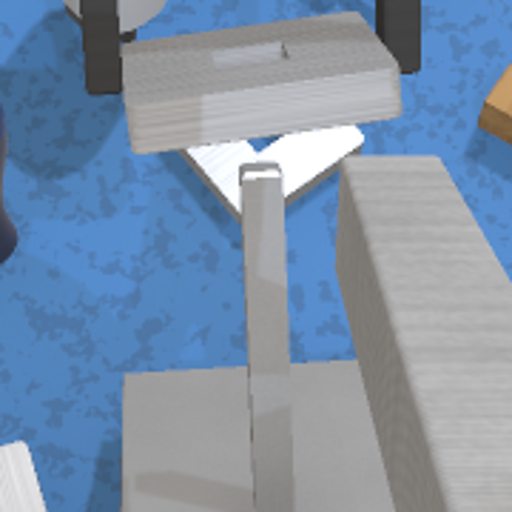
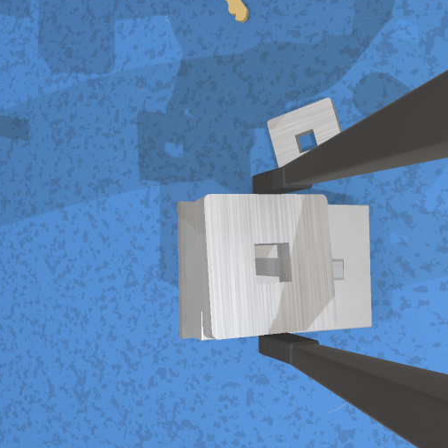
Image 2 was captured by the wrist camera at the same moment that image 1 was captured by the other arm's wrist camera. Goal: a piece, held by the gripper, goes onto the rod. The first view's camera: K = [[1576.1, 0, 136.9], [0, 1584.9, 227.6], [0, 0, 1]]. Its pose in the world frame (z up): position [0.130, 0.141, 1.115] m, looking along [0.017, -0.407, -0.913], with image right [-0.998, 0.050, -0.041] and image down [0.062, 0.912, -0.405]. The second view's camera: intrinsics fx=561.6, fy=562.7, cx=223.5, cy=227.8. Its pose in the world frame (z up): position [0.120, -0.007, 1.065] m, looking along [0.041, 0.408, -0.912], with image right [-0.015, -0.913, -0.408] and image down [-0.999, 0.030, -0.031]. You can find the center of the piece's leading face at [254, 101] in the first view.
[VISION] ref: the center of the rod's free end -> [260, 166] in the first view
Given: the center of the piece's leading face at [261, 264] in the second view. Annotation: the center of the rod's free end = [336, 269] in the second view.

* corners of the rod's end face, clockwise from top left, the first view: [243, 163], [274, 161], [277, 170], [246, 172]
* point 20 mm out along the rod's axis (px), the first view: [255, 40]
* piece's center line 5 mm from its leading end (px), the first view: [250, 64]
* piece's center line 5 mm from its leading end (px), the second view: [270, 263]
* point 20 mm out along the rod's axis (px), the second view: [378, 271]
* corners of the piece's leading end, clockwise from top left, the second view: [194, 198], [313, 198], [324, 326], [202, 338]
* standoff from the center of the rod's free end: 0.0199 m
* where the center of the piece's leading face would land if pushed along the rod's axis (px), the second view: [229, 263]
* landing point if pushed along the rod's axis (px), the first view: [260, 244]
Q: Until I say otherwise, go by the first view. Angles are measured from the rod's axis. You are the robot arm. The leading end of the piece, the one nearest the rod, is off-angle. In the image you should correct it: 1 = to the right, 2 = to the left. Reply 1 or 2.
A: 2
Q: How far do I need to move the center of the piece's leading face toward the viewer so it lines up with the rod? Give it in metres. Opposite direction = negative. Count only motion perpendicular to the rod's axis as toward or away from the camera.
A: -0.0358
